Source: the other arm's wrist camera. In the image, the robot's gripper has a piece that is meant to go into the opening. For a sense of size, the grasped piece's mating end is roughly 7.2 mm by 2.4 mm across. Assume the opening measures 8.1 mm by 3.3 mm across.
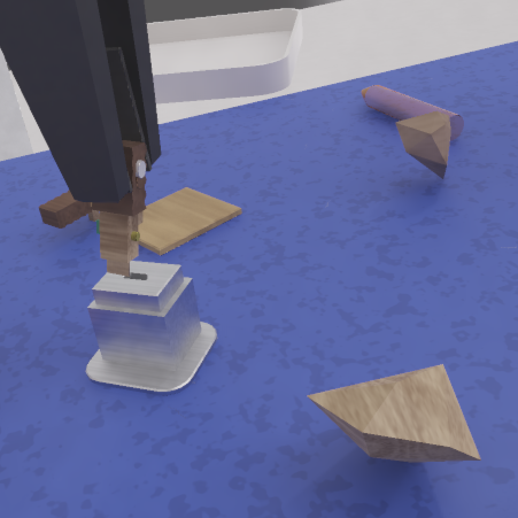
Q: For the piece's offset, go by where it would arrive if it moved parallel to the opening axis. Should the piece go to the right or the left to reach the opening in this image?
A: The right

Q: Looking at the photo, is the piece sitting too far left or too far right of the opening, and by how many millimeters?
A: Too far left, 4.6 mm

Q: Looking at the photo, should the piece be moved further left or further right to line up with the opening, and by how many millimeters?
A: Further right, 4.6 mm

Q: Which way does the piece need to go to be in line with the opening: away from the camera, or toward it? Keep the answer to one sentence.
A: It needs to go away from the camera.

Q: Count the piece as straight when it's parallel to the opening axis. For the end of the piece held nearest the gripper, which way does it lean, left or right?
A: right

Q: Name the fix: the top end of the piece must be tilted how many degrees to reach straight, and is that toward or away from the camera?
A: 7 degrees toward the camera
